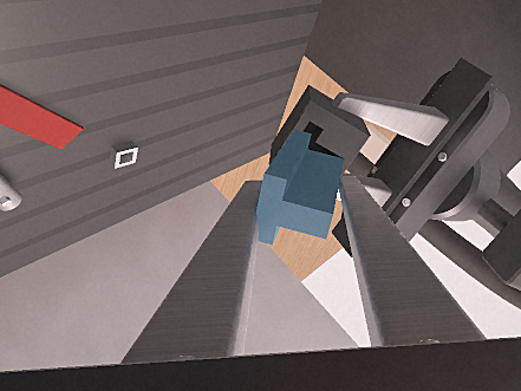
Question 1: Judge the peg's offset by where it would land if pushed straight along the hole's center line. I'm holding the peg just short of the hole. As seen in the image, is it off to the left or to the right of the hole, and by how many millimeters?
To the left, 1 mm
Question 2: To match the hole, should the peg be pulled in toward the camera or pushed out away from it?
Pushed out
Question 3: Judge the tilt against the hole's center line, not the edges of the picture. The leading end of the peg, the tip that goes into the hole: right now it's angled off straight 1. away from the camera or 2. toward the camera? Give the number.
1
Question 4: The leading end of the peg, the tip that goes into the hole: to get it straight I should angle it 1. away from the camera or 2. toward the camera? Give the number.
2
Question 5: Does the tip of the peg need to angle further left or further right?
Further left
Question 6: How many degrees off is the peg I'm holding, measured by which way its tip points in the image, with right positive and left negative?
10°
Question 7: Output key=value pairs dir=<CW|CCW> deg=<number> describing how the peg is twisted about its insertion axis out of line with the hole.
dir=CCW deg=19
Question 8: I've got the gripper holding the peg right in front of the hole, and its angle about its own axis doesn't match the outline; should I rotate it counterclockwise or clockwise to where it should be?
Rotate it 19° clockwise.
